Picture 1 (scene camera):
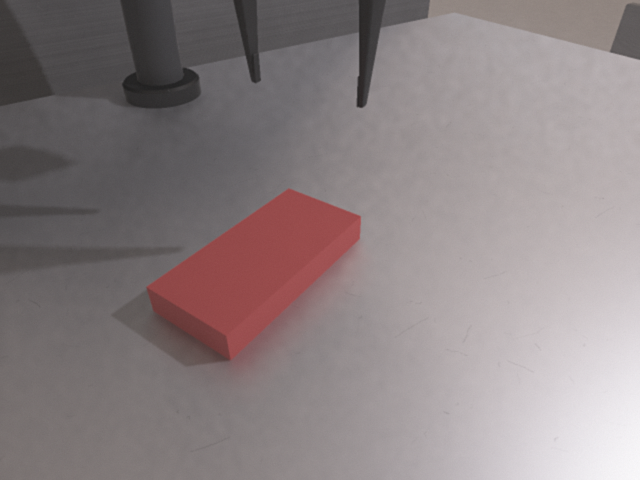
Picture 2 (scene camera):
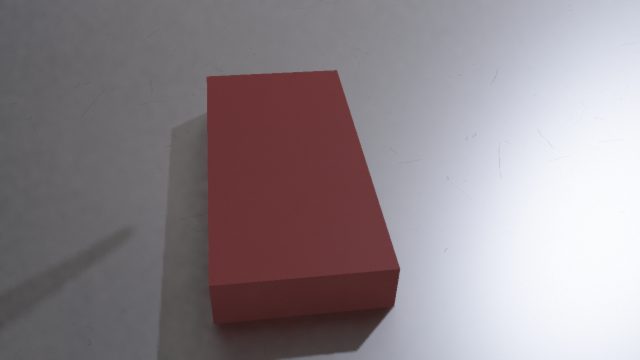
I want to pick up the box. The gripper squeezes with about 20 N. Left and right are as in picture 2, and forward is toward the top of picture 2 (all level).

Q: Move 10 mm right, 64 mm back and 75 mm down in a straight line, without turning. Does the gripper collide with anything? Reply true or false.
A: false
